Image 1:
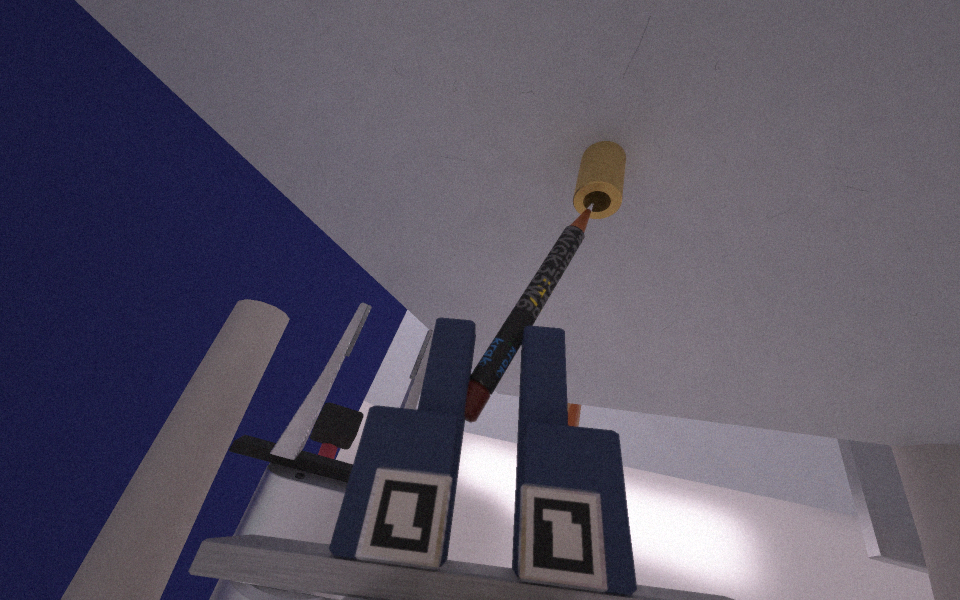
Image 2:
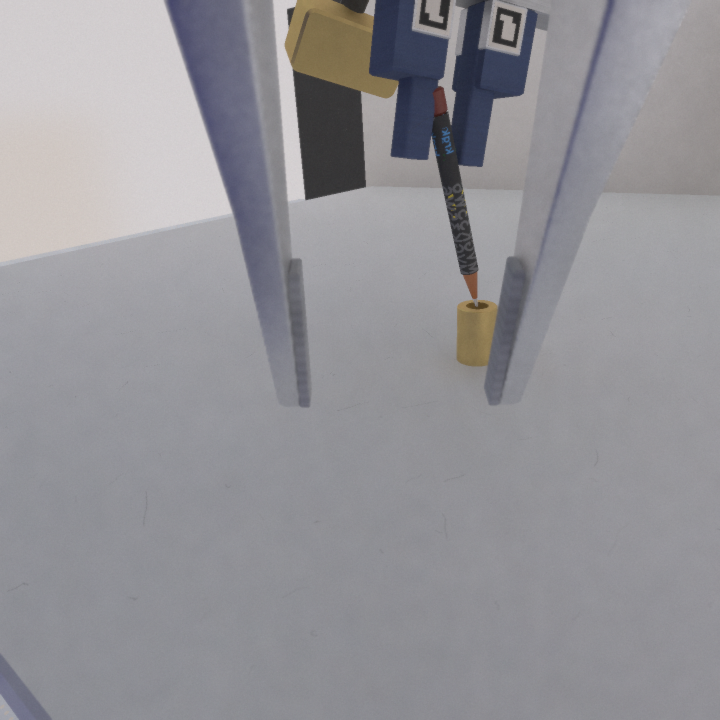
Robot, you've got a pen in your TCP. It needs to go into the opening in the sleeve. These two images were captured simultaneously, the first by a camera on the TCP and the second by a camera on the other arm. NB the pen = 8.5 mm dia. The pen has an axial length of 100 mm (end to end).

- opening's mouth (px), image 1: (596, 201)
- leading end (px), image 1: (592, 204)
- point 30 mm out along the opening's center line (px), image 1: (588, 255)
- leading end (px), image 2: (476, 306)
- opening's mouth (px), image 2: (477, 305)
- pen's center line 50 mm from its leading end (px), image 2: (457, 209)
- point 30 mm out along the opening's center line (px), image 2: (479, 245)
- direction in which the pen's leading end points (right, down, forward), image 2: [0.28, 0.81, 0.51]
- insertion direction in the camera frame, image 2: [0.06, 0.91, 0.41]
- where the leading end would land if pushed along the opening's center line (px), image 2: (476, 306)
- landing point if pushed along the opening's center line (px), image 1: (592, 203)

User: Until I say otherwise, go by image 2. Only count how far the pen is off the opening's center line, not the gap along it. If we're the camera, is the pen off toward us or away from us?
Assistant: toward us

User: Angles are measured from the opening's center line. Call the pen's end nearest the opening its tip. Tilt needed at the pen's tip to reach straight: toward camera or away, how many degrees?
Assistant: Toward, 10°

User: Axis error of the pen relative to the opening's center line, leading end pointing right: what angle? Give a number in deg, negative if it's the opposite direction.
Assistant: 11

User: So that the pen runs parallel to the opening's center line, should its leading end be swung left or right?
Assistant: left
